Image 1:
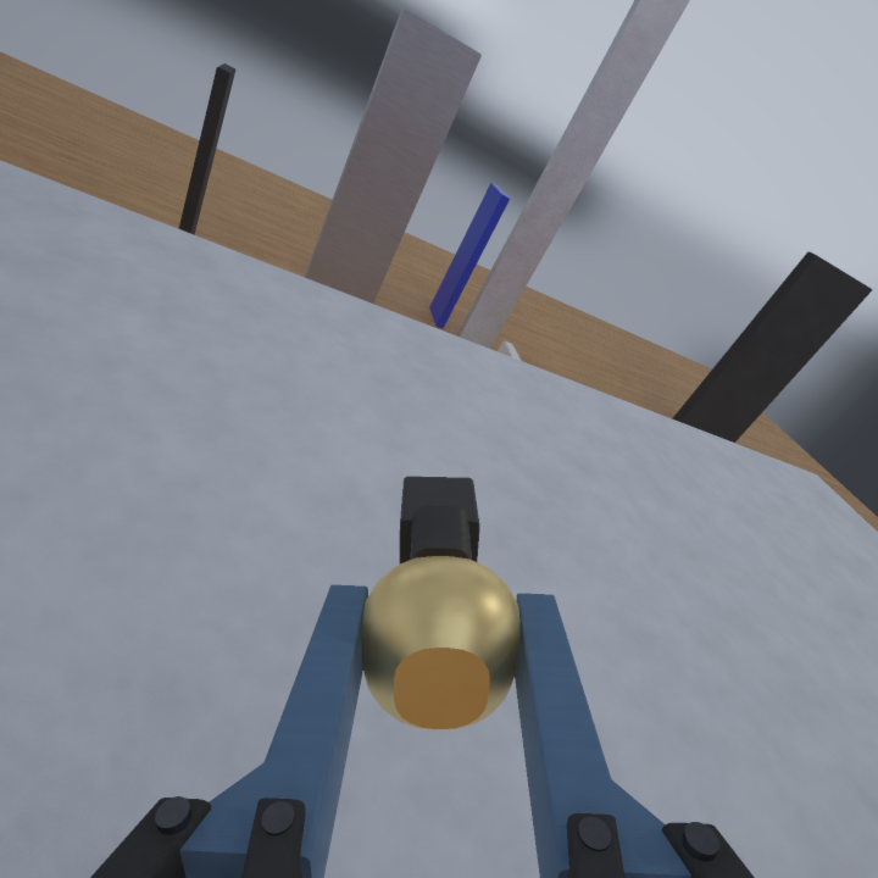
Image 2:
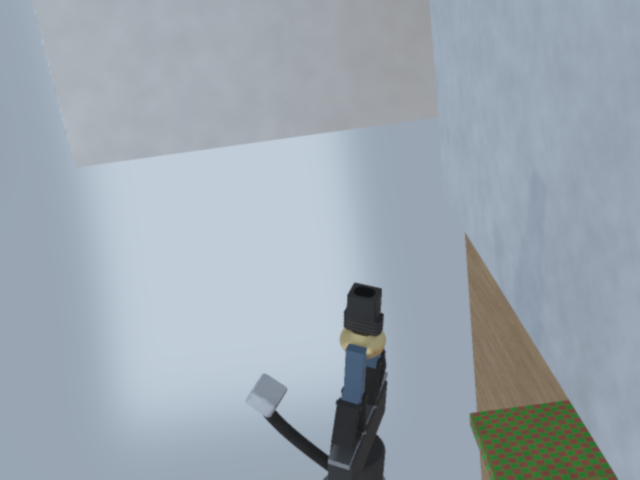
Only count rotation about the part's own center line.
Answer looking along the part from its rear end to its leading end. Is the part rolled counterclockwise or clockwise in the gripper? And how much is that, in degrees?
0 degrees
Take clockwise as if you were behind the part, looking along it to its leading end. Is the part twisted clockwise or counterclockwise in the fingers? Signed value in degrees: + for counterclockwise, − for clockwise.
0
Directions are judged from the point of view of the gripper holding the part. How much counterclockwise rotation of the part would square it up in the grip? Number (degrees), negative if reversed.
0
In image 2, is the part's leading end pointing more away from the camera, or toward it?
toward
